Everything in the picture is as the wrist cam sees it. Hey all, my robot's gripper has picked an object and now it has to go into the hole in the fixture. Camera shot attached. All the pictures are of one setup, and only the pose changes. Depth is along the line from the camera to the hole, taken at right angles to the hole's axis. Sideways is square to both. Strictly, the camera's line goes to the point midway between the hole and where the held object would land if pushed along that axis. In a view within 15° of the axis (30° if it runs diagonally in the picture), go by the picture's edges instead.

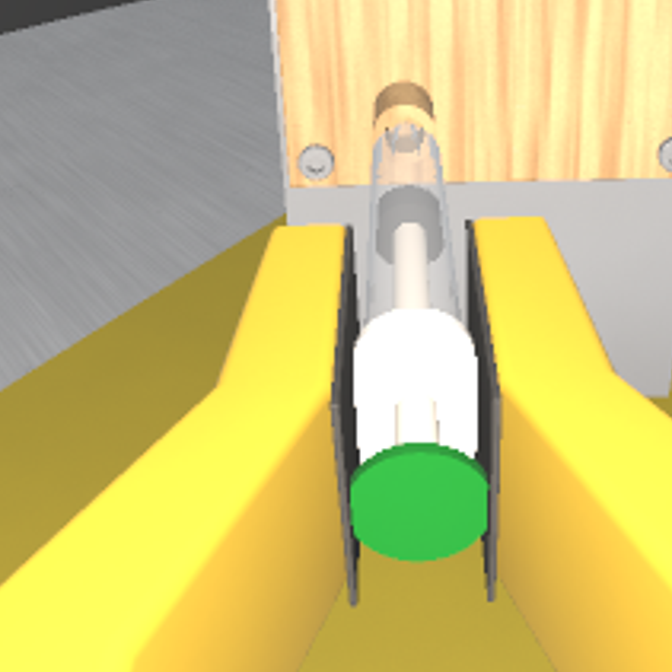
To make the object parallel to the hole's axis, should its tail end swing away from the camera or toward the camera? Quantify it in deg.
0°

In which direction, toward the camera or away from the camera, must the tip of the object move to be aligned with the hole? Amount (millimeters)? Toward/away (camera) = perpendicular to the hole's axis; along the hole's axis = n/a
1.3 mm away

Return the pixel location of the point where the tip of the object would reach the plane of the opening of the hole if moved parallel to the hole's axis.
(405, 127)

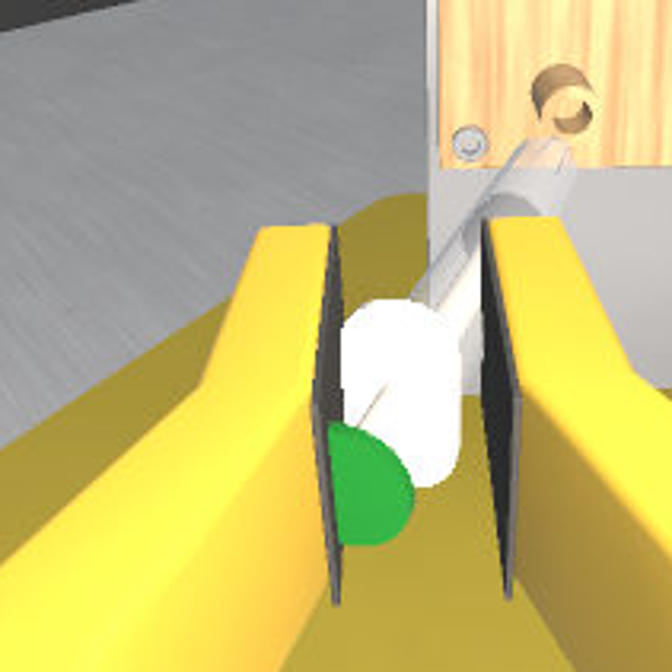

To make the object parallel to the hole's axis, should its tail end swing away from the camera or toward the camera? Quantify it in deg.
10° away

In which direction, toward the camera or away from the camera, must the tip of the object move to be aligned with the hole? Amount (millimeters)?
1.7 mm toward

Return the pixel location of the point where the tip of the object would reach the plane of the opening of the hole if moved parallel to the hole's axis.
(553, 135)

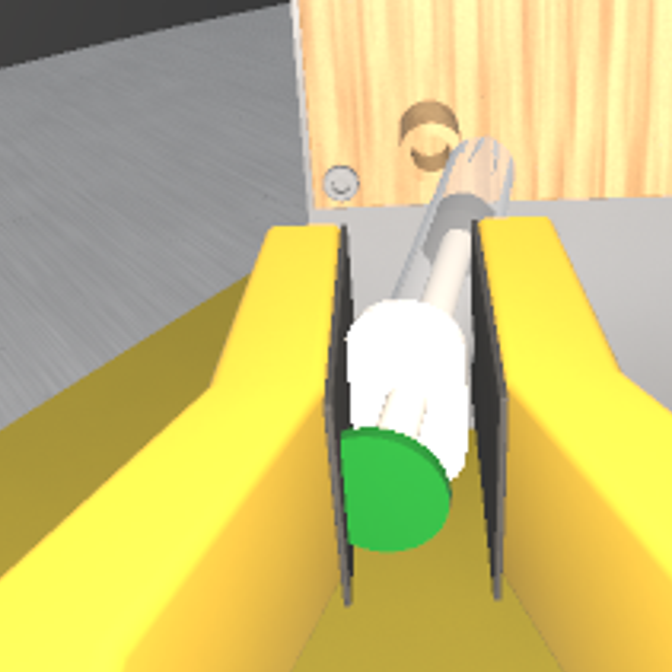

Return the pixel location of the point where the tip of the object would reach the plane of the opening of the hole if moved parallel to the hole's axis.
(487, 144)
